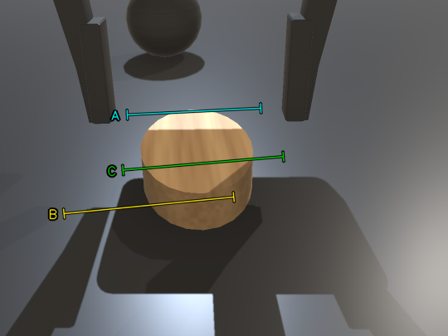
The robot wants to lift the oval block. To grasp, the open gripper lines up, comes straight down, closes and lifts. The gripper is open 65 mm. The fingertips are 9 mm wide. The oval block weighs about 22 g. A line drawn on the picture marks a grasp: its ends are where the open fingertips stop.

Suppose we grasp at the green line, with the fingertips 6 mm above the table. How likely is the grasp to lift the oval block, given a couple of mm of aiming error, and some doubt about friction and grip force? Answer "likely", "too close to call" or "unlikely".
likely
